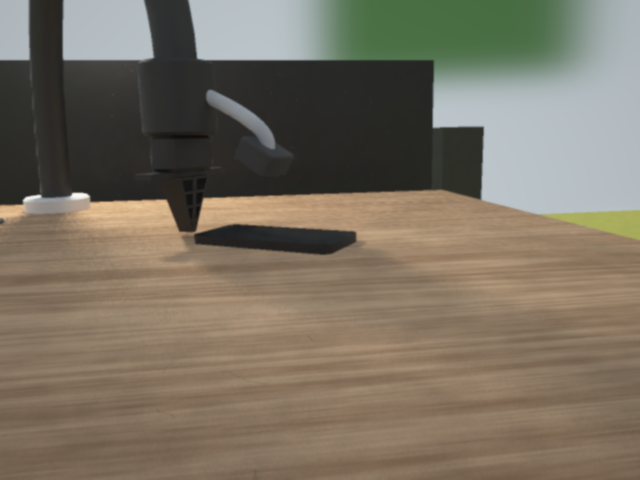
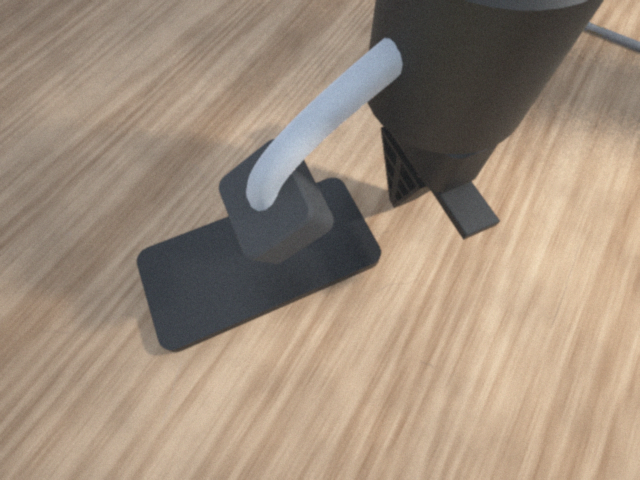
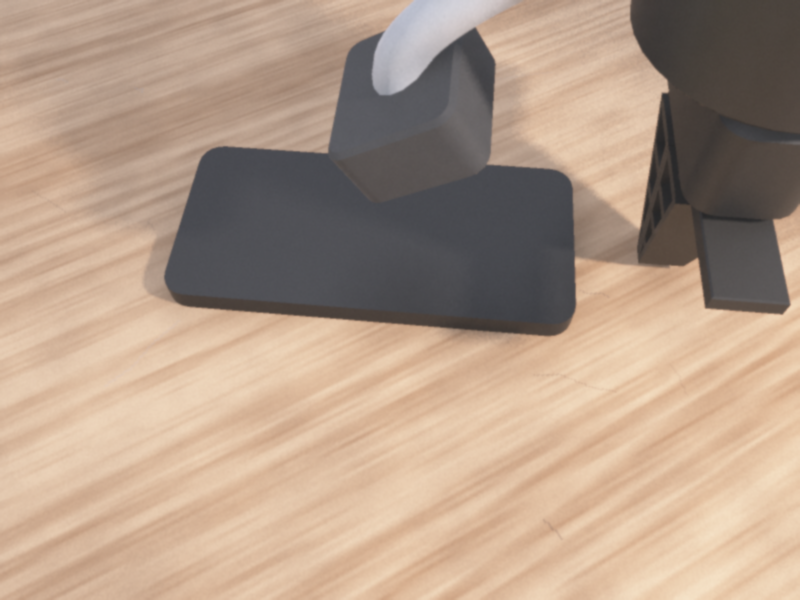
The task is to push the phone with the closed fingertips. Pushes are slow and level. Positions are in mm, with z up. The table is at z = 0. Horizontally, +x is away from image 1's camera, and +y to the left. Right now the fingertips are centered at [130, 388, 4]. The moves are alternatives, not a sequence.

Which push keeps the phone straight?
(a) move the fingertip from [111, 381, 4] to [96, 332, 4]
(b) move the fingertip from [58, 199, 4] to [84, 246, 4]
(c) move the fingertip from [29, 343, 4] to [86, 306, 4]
(a)

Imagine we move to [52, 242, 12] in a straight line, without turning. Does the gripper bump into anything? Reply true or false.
true

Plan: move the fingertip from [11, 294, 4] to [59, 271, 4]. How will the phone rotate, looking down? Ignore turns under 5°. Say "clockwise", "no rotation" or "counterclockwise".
counterclockwise

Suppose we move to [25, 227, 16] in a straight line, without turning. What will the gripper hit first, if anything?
The phone

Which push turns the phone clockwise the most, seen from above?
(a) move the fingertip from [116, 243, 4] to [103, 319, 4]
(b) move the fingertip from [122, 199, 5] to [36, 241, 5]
(b)

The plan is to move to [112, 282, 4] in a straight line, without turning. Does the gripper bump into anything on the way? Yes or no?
Yes

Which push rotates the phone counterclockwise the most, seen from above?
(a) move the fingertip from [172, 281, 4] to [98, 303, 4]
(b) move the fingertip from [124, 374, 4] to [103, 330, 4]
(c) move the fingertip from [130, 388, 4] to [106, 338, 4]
(a)
